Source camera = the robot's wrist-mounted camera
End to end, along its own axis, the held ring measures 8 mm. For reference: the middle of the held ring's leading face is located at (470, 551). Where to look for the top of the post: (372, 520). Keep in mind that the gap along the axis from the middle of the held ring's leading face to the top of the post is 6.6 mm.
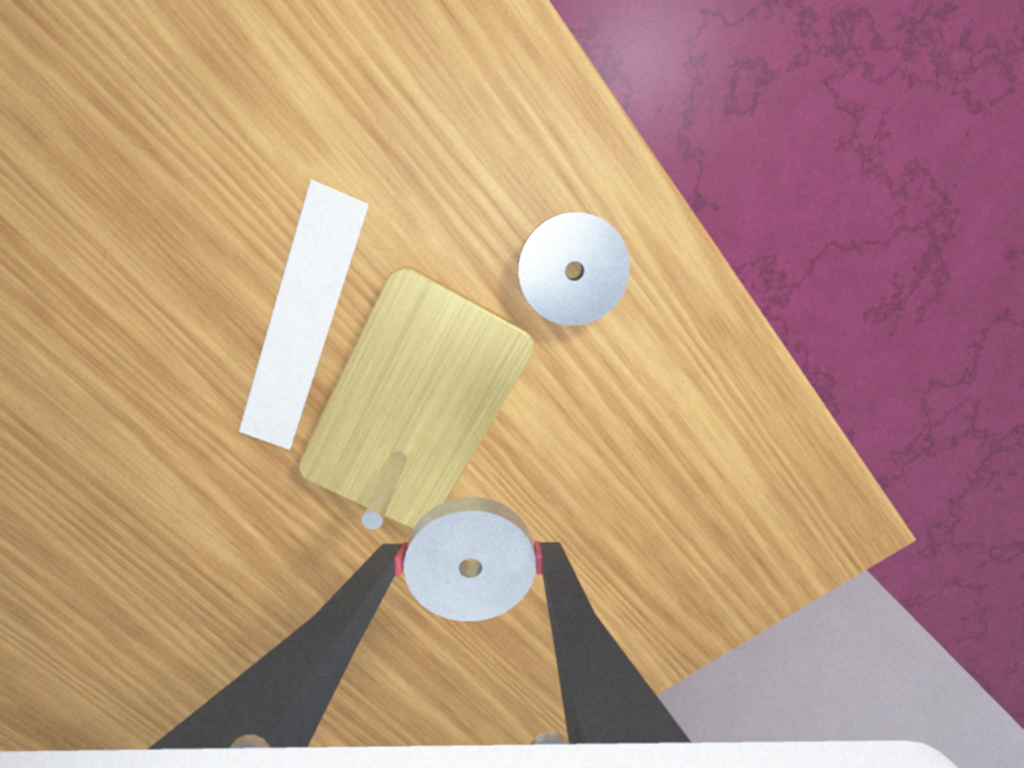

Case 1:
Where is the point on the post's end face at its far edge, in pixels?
(370, 529)
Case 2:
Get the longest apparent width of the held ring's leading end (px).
126 px
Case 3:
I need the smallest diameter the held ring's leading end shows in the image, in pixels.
106 px
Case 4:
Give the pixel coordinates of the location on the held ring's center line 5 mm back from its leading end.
(470, 561)
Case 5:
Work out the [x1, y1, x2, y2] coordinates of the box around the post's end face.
[361, 511, 382, 529]
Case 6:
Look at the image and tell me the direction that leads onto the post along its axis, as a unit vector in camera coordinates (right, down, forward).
[-0.01, -0.32, 0.95]
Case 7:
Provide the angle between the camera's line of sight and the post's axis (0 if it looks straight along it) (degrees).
35°
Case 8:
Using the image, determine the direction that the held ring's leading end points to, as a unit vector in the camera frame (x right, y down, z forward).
[-0.07, -0.32, 0.95]
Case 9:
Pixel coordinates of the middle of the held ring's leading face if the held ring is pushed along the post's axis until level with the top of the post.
(471, 539)
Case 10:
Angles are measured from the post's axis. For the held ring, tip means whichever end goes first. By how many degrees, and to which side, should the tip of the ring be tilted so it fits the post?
3° to the right
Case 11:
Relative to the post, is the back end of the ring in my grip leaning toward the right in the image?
Yes
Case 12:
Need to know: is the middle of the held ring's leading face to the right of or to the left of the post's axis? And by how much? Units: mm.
Right, 34.3 mm
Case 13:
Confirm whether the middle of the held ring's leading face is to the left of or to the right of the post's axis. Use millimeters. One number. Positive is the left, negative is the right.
-34.3
